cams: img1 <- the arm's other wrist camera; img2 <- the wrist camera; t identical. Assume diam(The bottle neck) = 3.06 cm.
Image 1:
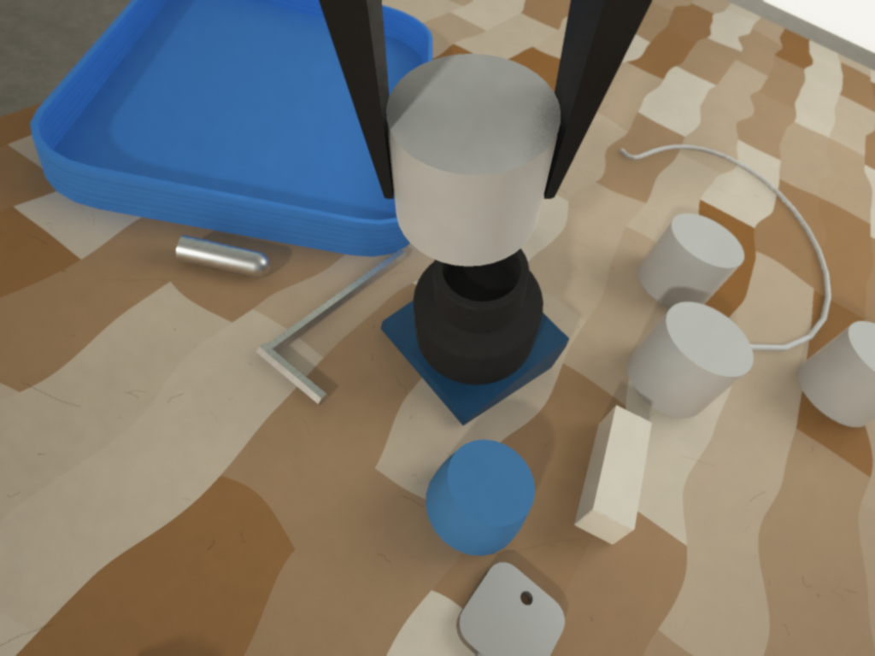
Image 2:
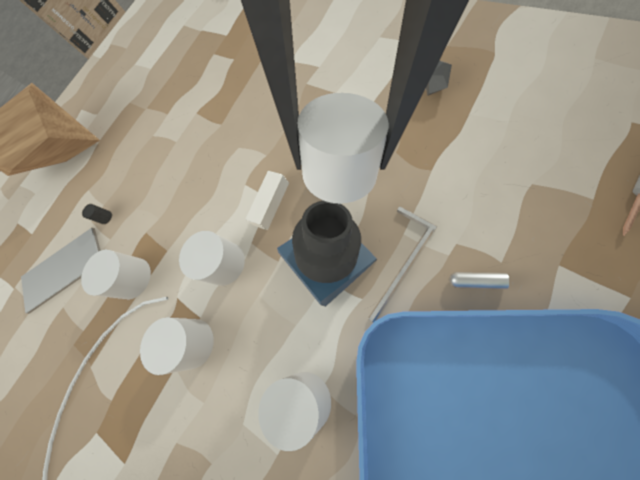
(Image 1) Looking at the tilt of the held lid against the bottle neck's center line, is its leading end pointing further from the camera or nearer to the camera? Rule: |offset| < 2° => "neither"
neither
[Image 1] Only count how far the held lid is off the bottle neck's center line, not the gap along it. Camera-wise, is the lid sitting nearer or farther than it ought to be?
nearer
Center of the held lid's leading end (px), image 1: [467, 208]
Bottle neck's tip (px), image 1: [481, 267]
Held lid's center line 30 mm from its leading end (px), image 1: [473, 115]
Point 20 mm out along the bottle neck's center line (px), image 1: [485, 229]
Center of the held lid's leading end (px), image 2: [339, 173]
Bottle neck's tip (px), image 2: [327, 220]
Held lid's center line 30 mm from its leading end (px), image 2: [342, 124]
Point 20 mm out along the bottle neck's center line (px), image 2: [327, 199]
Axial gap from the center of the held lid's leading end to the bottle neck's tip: 35.4 mm
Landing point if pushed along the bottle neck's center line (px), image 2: [336, 213]
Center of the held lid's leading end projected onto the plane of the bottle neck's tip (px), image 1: [463, 280]
